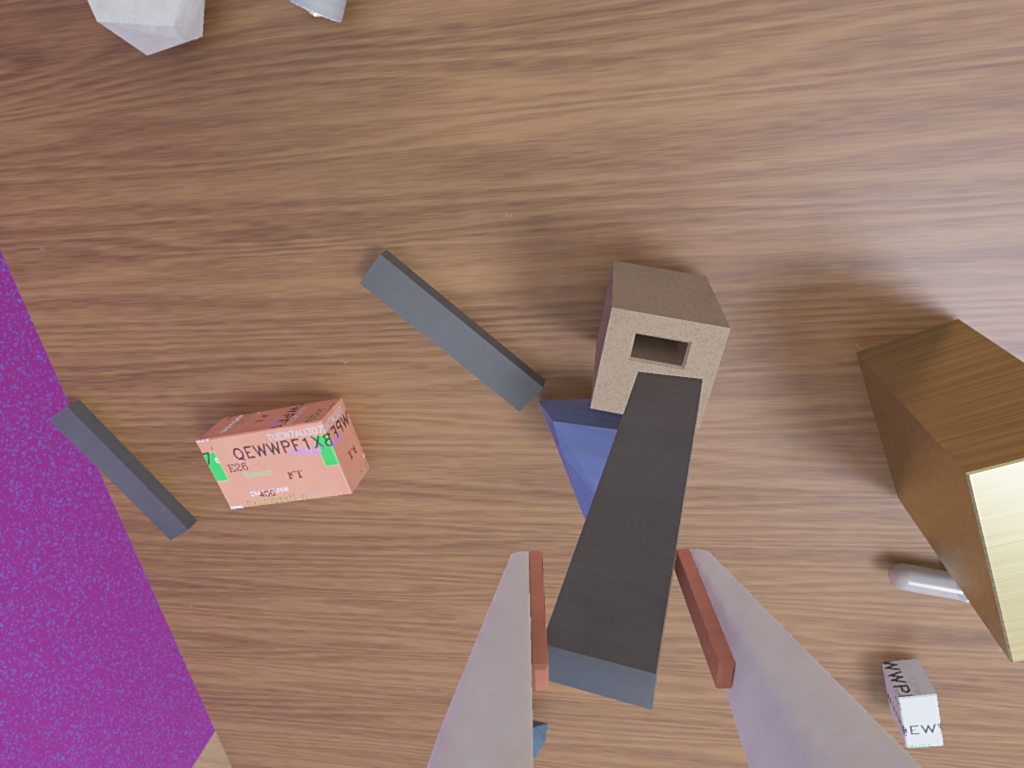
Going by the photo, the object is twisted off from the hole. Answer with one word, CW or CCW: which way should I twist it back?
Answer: CW
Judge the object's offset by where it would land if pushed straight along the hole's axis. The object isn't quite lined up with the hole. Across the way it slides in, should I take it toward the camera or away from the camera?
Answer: away
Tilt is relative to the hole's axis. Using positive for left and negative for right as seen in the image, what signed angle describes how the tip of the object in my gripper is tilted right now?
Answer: -11°
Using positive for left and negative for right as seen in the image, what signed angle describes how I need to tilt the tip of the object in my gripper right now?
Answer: 11°
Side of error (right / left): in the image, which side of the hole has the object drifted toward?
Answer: Right
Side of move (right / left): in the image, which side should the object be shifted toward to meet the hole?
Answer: Left
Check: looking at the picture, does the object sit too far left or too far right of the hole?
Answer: Too far right
